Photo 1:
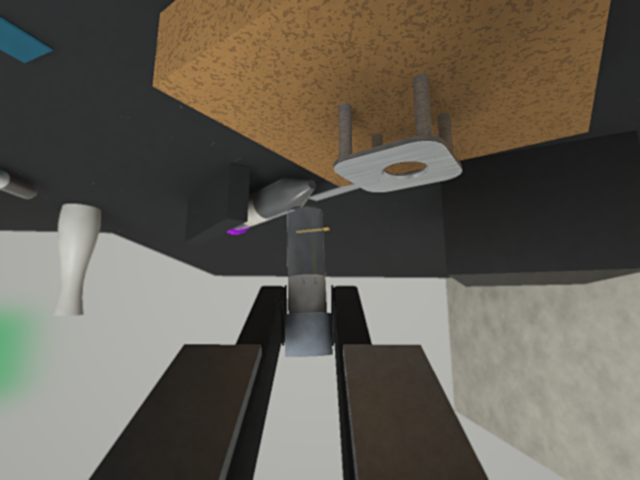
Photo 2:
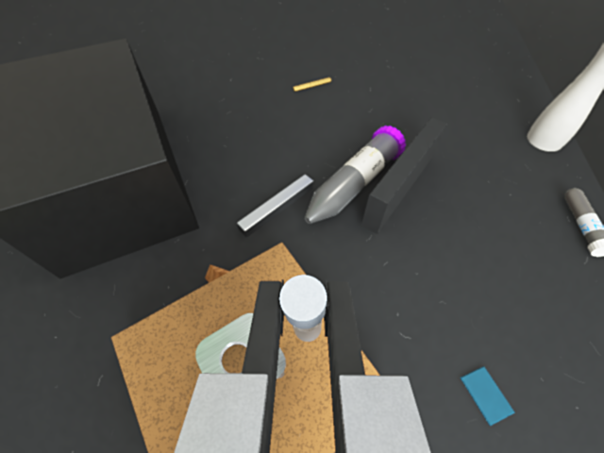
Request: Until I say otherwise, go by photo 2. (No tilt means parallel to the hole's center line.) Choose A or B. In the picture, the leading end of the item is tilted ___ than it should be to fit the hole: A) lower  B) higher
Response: B
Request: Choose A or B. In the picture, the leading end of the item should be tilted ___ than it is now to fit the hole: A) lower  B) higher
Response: A
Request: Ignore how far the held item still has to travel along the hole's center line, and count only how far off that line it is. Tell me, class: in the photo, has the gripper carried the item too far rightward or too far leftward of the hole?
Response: It has carried it too far rightward.
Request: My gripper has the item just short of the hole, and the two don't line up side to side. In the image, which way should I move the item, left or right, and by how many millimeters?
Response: Left, 38 mm
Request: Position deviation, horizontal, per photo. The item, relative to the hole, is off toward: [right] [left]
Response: Right
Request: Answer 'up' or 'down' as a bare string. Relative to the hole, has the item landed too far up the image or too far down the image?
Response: up
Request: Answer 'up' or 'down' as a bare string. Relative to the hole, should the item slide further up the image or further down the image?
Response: down
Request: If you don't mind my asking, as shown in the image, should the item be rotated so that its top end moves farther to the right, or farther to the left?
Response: Its top end should move 3° farther to the right.
